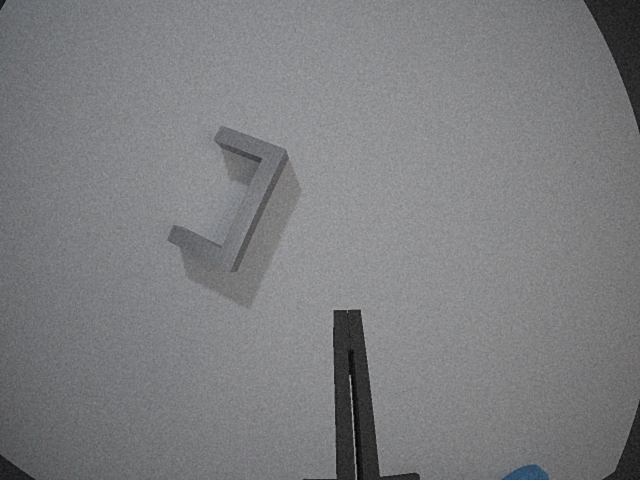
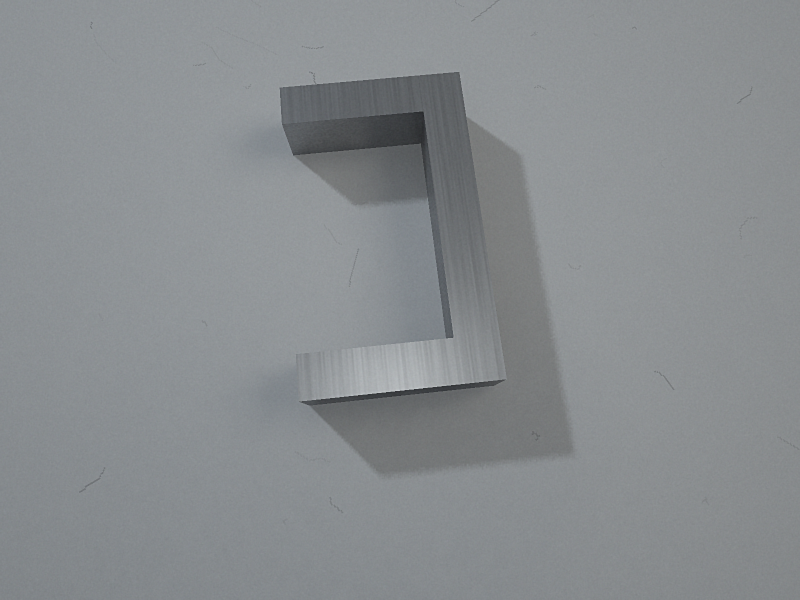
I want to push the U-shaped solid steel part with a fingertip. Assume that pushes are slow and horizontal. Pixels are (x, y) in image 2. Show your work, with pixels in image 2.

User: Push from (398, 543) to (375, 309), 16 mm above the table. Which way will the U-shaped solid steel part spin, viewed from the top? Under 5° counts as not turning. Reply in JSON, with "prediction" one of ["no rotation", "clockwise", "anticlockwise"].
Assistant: Center of mass: (413, 232)
Looking along the push, its line passes 15 mm left of the center of mass.
Pushing on the left turns it clockwise.
Answer: {"prediction": "clockwise"}
